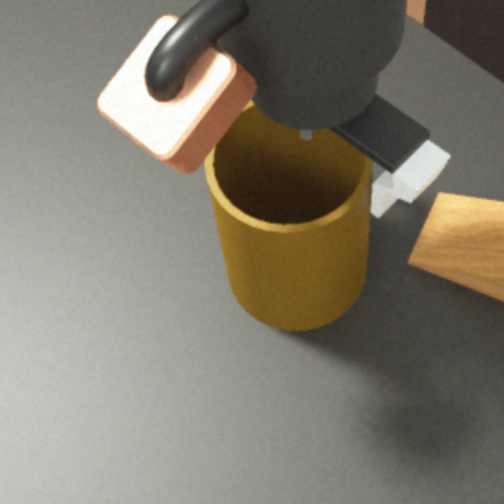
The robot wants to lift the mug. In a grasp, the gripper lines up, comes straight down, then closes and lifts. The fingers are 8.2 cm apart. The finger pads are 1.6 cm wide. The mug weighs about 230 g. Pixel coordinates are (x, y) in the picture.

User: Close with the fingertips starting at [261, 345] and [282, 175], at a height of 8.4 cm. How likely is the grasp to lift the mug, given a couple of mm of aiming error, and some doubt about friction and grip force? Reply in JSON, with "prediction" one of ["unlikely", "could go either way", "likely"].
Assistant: {"prediction": "likely"}
